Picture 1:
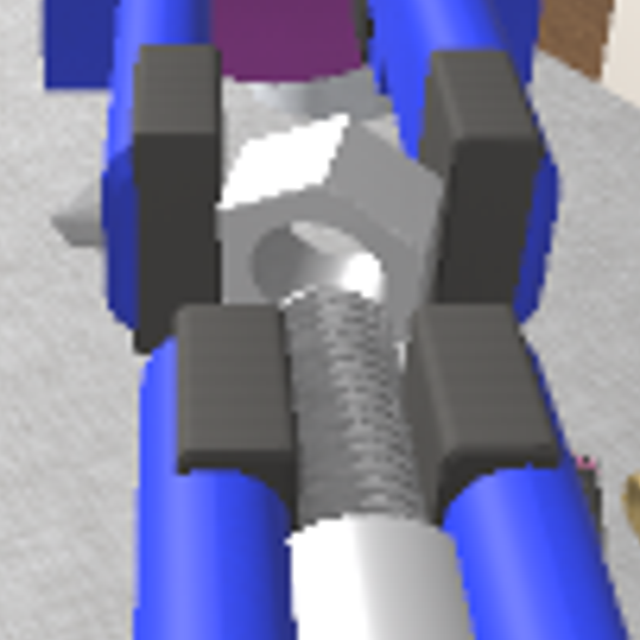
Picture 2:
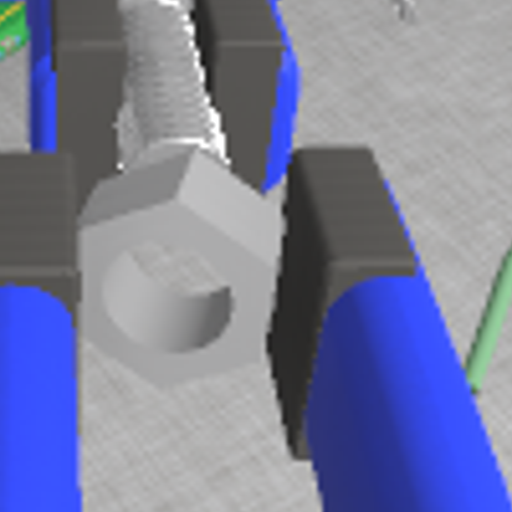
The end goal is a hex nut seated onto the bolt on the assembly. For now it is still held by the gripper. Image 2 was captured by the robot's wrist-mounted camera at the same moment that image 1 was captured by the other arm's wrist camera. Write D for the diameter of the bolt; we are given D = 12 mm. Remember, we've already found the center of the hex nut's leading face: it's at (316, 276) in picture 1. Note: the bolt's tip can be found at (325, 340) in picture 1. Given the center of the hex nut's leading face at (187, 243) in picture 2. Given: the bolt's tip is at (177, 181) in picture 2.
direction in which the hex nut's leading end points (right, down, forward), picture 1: [-0.32, 0.66, -0.68]
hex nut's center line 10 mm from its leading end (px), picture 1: (342, 208)
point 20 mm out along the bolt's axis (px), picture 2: (200, 315)
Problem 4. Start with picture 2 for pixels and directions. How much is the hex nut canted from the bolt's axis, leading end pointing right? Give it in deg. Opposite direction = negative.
16
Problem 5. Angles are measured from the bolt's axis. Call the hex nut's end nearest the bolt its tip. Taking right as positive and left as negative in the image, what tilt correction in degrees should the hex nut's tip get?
-16°
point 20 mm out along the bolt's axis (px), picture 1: (307, 219)
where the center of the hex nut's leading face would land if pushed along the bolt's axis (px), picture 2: (176, 181)
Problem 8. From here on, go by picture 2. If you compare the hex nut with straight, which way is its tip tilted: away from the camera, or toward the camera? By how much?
Away from the camera, 14 degrees
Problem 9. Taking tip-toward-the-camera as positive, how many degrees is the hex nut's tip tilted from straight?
-14 degrees
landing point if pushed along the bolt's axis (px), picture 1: (326, 340)
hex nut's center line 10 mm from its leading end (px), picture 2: (167, 298)
